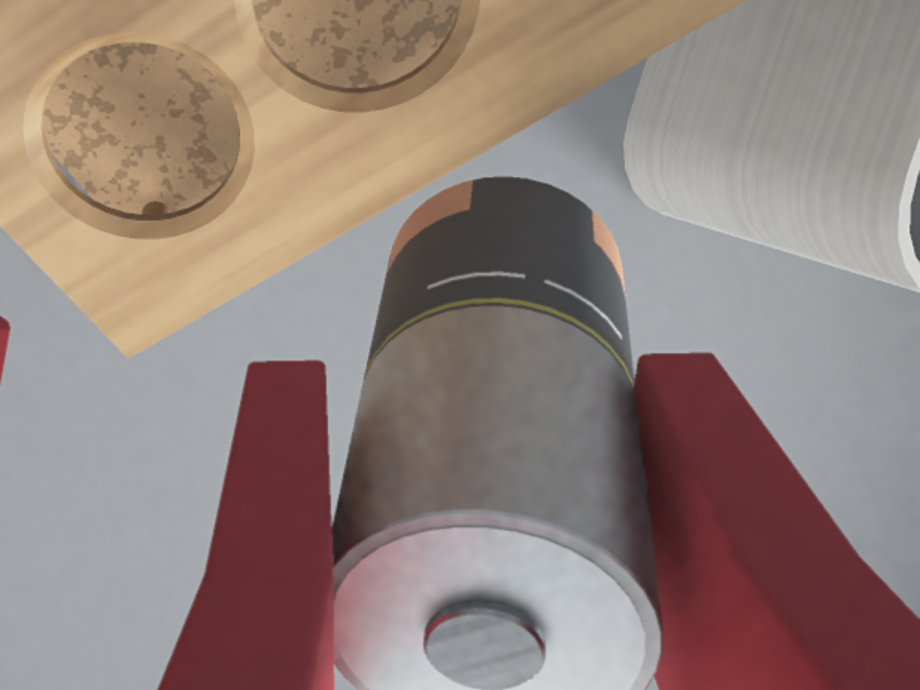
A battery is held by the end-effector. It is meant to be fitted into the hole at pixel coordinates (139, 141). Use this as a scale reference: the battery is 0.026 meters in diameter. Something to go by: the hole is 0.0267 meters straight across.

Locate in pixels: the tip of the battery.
[503, 276]

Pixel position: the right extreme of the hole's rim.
[239, 140]

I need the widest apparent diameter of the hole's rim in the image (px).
203 px

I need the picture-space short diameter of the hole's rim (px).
177 px

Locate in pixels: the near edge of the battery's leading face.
[513, 175]

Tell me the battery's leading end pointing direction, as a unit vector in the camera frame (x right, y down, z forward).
[0.16, -0.52, 0.84]

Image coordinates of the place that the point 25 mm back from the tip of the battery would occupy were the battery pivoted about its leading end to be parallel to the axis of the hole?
[545, 422]

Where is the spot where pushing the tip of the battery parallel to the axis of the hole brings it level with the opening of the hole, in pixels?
[469, 157]

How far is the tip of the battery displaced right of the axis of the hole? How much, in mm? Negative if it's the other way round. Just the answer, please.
44

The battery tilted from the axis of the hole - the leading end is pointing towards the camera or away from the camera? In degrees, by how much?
towards, 0.4 deg

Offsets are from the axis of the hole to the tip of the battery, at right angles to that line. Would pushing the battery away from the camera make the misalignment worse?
Yes

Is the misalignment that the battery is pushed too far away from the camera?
Yes

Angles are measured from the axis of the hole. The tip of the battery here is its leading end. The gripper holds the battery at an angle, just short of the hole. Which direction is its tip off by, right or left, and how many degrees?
Right, 10.6 degrees

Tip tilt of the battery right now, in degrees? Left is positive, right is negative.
-10.6°
